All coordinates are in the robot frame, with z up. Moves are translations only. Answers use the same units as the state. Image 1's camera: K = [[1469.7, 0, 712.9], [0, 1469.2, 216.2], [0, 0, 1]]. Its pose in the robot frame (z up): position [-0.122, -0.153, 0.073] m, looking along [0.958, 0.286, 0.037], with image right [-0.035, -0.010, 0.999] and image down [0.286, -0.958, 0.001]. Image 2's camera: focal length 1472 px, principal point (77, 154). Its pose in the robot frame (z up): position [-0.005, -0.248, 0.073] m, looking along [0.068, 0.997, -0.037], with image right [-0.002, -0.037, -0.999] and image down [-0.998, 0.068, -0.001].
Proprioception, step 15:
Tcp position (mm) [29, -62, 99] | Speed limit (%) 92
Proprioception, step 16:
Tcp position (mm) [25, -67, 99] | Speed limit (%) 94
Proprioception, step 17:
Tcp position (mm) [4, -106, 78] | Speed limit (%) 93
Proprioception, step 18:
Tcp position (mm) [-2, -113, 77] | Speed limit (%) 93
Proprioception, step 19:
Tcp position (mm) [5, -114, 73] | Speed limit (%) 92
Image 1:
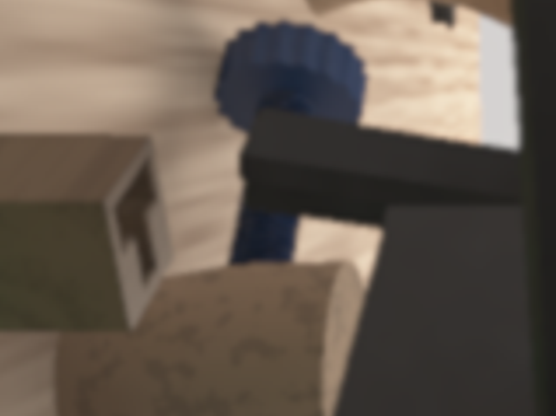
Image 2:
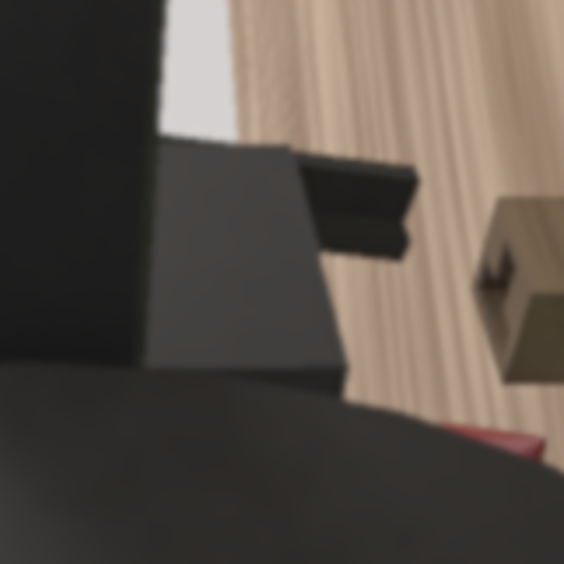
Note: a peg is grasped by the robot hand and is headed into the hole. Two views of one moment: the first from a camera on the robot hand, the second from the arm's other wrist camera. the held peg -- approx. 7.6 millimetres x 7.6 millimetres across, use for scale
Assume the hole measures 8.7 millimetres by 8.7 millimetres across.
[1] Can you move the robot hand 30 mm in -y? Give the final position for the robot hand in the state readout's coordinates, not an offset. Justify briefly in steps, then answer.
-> Now at [5, -114, 73]
Move by [0, -30, 0]
x: 5 + 0 = 5
y: -114 - 30 = -144
z: 73 + 0 = 73
=> [5, -144, 73]

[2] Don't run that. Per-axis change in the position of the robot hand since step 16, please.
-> [-20, -47, -26]

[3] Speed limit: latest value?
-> 92%
